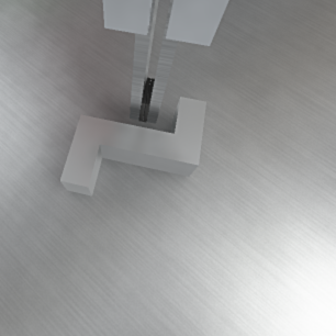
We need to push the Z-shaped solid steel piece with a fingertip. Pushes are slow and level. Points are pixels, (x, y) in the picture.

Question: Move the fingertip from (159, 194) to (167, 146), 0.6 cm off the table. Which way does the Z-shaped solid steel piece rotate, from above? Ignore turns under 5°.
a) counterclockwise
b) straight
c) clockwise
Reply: a
